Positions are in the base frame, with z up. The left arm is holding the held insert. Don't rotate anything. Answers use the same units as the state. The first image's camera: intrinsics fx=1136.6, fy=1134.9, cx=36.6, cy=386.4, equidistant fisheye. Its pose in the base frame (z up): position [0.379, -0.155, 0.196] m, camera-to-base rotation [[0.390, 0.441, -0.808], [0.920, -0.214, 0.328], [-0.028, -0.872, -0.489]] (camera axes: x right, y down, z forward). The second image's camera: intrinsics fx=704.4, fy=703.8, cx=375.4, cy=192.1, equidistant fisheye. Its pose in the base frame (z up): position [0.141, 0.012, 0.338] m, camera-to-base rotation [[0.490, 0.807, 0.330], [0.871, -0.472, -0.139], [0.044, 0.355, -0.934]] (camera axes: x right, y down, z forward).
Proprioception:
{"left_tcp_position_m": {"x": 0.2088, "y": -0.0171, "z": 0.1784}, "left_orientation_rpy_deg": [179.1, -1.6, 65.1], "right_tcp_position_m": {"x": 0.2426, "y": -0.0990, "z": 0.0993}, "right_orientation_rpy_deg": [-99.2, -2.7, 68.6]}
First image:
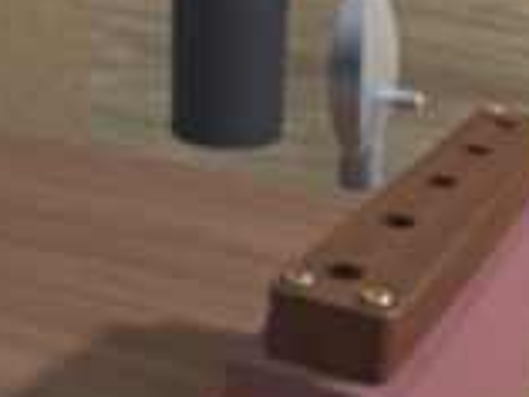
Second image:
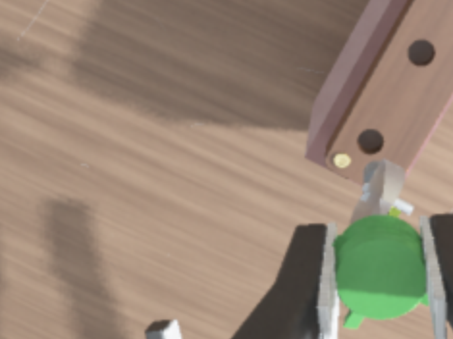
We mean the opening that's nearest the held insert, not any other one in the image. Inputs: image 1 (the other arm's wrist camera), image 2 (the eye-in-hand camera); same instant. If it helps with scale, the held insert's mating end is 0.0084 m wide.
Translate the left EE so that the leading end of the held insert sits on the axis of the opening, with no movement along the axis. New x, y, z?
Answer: {"x": 0.2046, "y": -0.0160, "z": 0.1784}
